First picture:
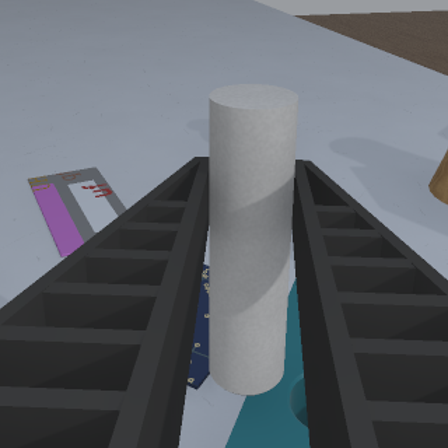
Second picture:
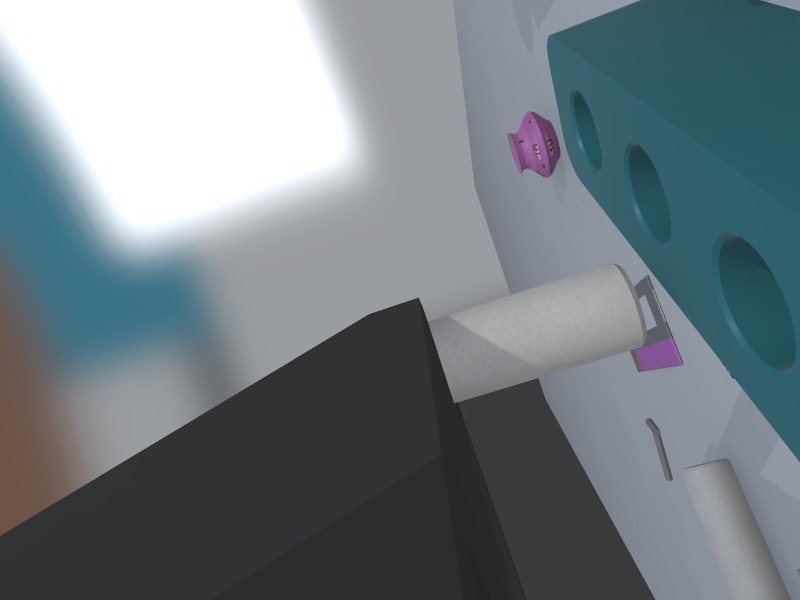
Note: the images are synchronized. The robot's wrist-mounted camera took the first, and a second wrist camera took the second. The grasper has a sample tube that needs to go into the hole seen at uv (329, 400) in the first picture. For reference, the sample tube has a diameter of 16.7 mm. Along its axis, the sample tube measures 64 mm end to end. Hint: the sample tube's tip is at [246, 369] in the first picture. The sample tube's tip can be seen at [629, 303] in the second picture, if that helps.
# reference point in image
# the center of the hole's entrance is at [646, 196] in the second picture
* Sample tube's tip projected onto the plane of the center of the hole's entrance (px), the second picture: [665, 291]
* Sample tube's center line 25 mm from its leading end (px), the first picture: [249, 273]
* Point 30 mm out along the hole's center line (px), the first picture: [339, 286]
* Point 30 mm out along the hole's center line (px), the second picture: [480, 252]

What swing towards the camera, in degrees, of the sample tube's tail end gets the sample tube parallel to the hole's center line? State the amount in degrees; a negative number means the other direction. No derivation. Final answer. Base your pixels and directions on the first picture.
0

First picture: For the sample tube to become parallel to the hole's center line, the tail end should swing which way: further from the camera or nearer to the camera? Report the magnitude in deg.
0°
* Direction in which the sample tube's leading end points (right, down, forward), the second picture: [0.94, -0.31, -0.14]

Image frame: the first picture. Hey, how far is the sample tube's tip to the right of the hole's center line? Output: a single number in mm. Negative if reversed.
-19.0
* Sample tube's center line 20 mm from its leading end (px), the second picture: [526, 335]
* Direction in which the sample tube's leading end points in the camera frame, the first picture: [-0.02, 0.94, 0.33]
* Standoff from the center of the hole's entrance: 6.7 mm
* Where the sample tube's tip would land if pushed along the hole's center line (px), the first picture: [245, 393]
